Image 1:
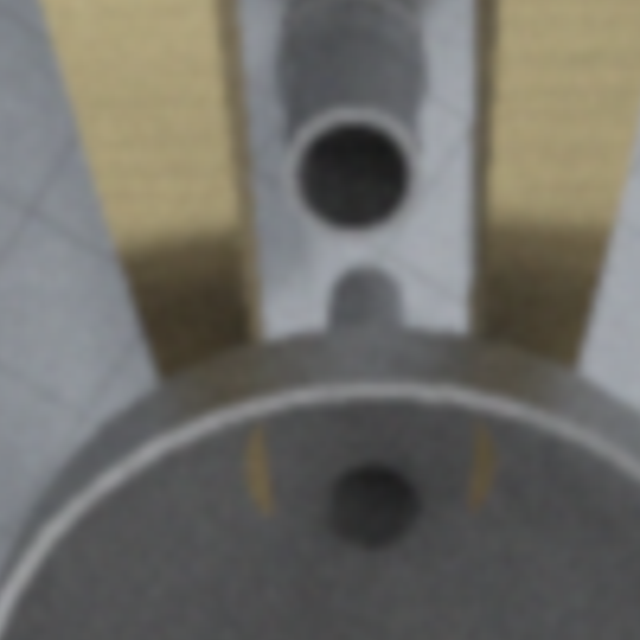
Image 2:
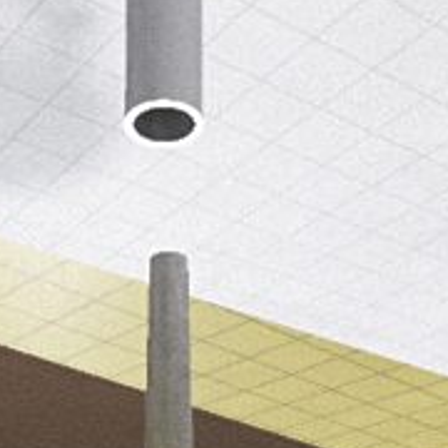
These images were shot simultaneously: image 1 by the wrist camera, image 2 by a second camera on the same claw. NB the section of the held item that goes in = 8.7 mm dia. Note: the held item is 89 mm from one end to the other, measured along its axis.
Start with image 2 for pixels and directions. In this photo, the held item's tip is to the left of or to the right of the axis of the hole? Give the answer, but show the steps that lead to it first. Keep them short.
Leading end at (168, 260), hole at (164, 124)
Gap along the axis ≈ 24.0 mm
Pushed straight in, it lands at (168, 140)
Its miss has a component of 4.8 px to the right
Scale that way ≈ 5.49 px/mm
Offset = 4.8 / 5.49 = 0.9 mm
Final answer: Right
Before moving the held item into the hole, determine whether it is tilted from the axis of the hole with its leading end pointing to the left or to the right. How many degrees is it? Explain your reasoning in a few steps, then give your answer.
Leading end at (168, 260)
30 mm back along its center line: (168, 419)
If it were straight, that would be at (168, 419)
The difference has a component of 0.0 px to the right
At about 5.79 px/mm, that's 0.0 / 5.79 = 0.0 mm
Its rear end leans asin(0.0 / 30) = 0° that way
Final answer: 0 deg
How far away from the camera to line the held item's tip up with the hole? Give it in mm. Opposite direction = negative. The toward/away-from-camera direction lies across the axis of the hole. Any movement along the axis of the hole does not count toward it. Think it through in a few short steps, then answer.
Image 2: leading end at (168, 260), hole at (164, 124)
Image 1: leading end at (365, 301), hole at (353, 176)
Let g be the gap along the axis, d the offset away from image 2's camera, and s the offset to the right in image 2
s ≈ 0.9 mm
In image 2 it looks 22.7 mm out along the axis: 0.83 g + 0.55 d = 22.7
In image 1 it looks 11.5 mm out along the axis: 0.28 g + 0.96 d - 0.01 s = 11.5
Solving: g = 24.1 mm, d = 5.0 mm
Final answer: -5.0
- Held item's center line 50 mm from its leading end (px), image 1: (372, 519)
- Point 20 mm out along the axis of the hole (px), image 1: (354, 237)
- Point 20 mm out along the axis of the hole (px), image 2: (163, 226)
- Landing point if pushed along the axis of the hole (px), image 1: (363, 222)
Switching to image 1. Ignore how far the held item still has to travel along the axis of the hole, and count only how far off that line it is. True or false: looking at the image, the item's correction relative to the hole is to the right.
False
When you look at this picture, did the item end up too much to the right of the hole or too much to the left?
right
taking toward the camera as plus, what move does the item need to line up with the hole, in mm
+4.9 mm
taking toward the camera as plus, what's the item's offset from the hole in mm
-4.9 mm
